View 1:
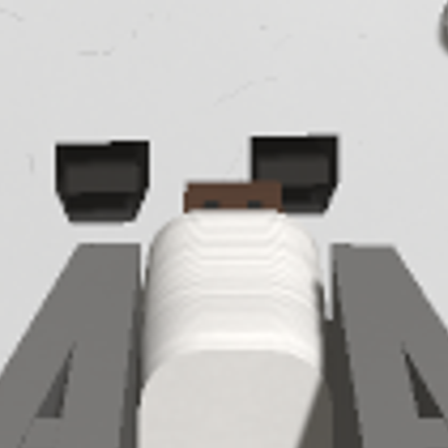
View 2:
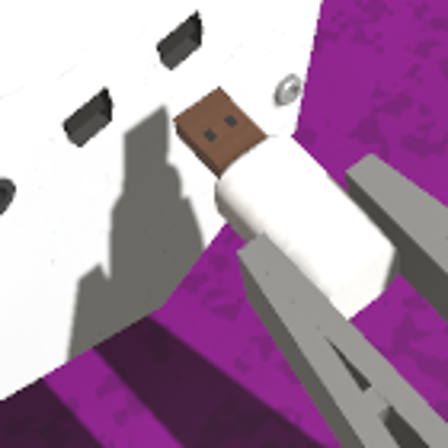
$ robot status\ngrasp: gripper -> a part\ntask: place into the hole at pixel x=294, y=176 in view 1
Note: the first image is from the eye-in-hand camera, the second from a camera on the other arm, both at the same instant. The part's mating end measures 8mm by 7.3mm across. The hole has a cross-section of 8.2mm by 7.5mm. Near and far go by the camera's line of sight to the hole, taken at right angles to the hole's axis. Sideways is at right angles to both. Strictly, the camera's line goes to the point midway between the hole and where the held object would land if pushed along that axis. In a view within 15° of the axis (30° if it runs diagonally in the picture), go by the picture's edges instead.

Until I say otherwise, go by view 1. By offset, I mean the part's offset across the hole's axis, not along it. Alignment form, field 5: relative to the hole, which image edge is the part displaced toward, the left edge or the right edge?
Left edge
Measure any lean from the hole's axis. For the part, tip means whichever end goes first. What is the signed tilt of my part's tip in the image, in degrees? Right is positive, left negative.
8°
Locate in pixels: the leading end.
(232, 220)
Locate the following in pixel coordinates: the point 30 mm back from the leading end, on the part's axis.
(235, 390)
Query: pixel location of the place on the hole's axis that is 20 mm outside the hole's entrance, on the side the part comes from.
(334, 249)
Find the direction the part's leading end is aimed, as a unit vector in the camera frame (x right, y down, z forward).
[-0.04, -0.18, 0.98]
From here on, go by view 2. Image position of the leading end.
(198, 115)
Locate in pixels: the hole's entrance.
(181, 43)
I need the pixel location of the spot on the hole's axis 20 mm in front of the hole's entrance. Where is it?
(280, 117)
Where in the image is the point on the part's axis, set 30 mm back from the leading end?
(336, 259)
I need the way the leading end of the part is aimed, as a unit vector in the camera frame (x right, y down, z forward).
[-0.67, -0.64, 0.37]
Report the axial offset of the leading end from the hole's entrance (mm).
11 mm
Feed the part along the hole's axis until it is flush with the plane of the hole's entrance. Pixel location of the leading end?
(145, 75)
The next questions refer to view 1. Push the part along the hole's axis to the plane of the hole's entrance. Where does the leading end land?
(217, 182)
